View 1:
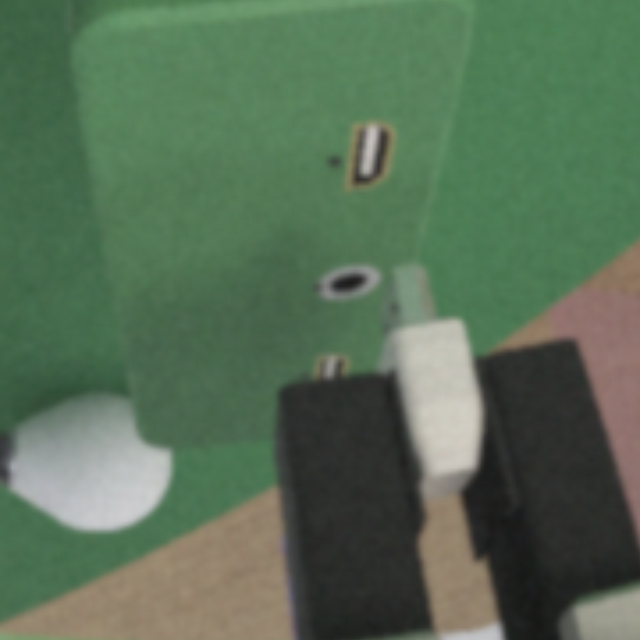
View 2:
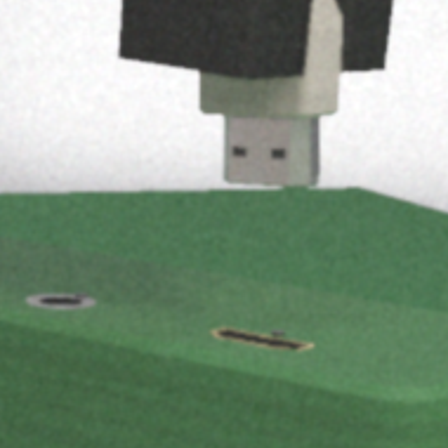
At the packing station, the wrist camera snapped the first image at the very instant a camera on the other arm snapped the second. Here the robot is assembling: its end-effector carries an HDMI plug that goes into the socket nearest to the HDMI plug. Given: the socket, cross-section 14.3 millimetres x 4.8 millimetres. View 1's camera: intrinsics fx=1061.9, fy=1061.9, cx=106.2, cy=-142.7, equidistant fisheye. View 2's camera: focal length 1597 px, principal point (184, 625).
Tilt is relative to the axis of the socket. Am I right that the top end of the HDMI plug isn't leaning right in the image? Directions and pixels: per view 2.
Yes
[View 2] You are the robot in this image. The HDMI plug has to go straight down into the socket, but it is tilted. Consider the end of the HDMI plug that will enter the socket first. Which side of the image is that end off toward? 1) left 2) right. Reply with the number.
2
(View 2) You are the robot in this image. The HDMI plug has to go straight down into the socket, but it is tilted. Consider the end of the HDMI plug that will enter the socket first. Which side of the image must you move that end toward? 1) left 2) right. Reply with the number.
1
